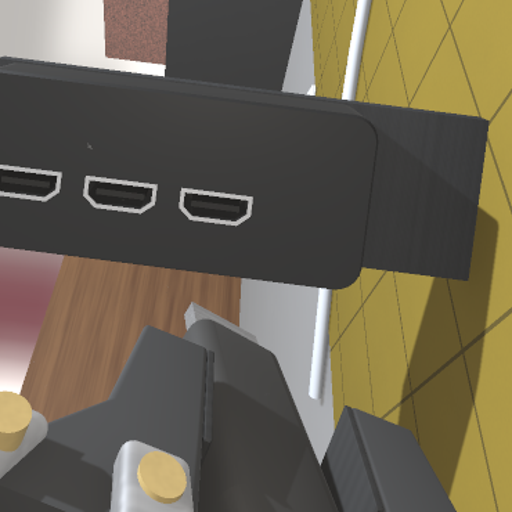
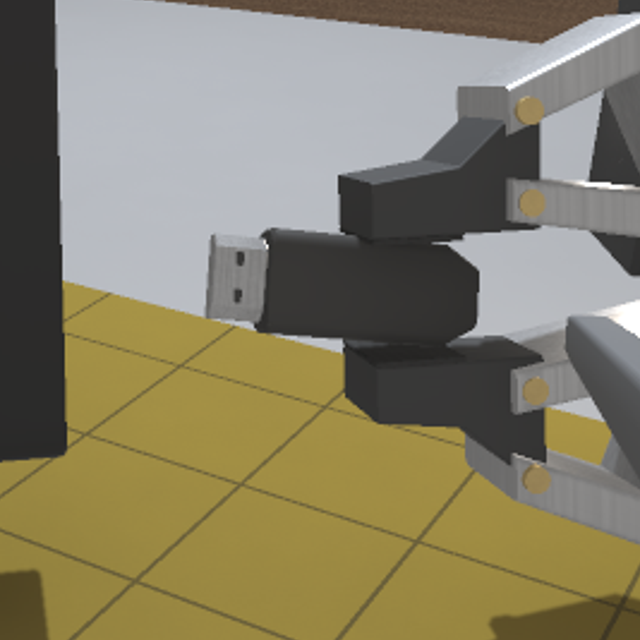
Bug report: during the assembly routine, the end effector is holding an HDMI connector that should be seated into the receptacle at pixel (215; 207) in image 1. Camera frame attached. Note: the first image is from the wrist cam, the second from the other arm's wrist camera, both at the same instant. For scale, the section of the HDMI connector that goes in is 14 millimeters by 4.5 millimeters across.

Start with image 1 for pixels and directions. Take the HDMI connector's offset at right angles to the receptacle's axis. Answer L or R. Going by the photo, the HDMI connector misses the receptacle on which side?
R

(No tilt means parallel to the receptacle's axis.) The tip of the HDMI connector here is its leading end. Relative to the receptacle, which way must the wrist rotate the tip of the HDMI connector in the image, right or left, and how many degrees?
Right, 9 degrees

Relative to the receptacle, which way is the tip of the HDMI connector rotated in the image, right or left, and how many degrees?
Left, 9 degrees

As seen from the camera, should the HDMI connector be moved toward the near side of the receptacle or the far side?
near

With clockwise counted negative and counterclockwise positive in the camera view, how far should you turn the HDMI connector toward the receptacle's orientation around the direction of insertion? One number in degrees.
+25°
